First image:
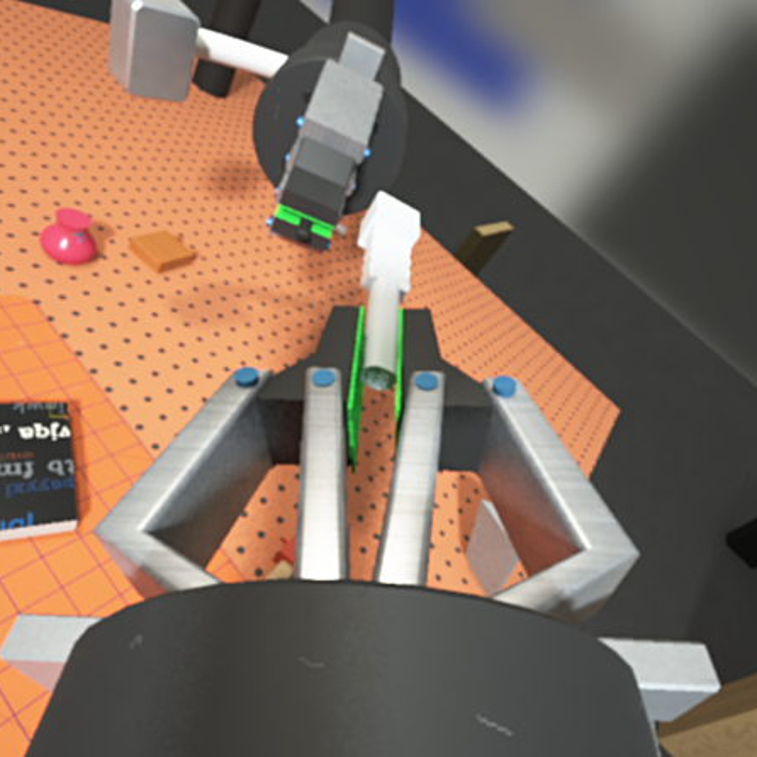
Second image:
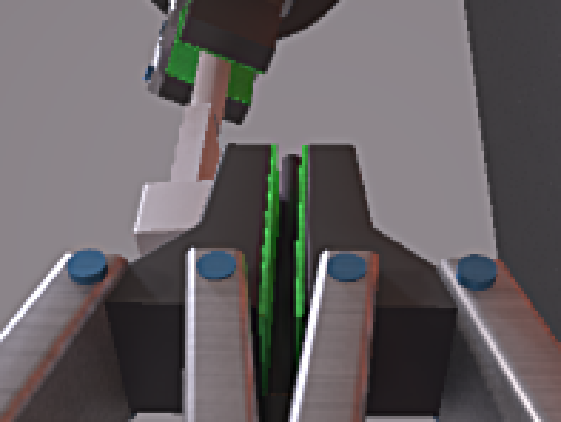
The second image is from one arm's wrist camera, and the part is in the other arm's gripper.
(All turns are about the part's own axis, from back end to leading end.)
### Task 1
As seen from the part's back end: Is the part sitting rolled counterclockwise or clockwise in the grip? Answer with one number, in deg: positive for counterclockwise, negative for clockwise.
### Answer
-29

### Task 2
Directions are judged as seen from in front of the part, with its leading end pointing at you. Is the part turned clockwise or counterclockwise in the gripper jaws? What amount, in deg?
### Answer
counterclockwise, 29°

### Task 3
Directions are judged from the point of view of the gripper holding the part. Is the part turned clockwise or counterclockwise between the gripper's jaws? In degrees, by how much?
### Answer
clockwise, 29°
